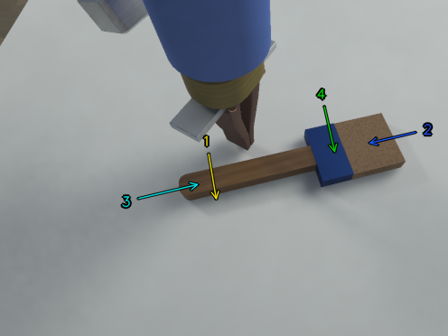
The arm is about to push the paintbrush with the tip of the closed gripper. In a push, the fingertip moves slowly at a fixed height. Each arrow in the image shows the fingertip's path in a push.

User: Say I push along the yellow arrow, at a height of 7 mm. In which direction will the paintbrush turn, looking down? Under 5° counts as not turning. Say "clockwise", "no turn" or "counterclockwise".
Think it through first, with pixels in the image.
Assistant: The push goes from (208, 153) to (216, 198).
In the image, it goes mostly down.
The center of mass is at (313, 157).
The push's line passes left of the center of mass.
Pushing down, left of the center of mass, turns it counterclockwise.
Answer: counterclockwise
